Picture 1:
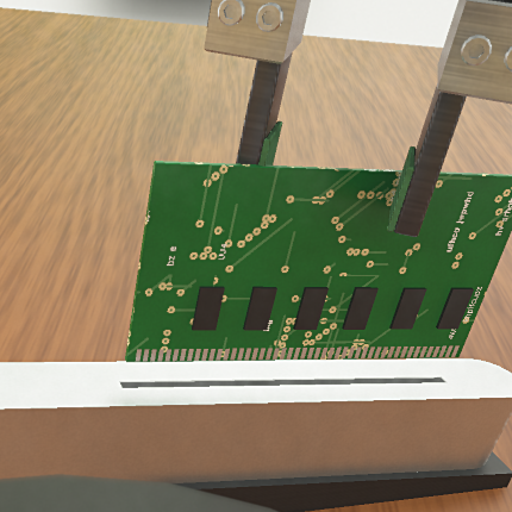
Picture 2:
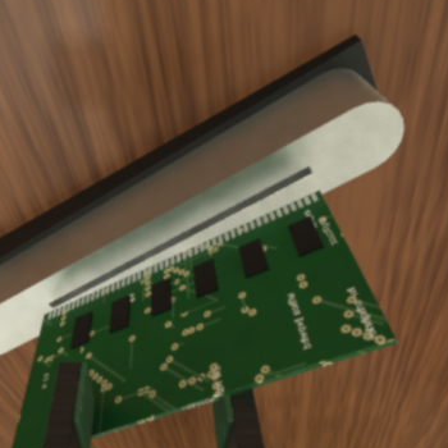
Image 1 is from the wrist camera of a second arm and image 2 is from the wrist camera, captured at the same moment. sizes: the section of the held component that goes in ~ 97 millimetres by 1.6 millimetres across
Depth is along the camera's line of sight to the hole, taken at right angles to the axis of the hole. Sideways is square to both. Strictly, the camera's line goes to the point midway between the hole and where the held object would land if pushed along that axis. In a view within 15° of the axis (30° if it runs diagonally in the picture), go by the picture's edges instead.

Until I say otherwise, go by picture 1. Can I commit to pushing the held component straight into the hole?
Not yet. Twist the held component 2° counterclockwise, as seen from its rear end. Then slide it straight in.
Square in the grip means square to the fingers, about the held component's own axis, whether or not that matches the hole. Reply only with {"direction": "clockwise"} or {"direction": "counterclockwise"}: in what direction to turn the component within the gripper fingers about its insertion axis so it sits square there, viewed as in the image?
{"direction": "clockwise"}
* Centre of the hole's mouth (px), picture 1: [291, 381]
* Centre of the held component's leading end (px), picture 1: [298, 358]
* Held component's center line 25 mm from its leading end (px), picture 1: [323, 274]
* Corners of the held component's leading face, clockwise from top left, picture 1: [134, 359], [447, 355], [450, 358], [135, 362]
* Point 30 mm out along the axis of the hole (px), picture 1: [323, 284]
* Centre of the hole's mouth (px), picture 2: [165, 246]
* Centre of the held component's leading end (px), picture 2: [166, 260]
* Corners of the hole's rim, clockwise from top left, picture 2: [50, 302], [304, 169], [307, 176], [56, 307]
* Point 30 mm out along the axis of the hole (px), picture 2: [171, 314]
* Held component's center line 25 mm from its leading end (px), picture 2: [168, 321]
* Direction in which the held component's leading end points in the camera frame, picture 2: [0.00, -0.67, 0.75]
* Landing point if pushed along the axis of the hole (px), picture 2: [165, 246]
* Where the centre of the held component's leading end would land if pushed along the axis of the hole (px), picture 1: [291, 381]
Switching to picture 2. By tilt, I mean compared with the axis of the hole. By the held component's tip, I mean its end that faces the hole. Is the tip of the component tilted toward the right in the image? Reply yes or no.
yes
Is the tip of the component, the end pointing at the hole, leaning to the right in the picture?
Yes
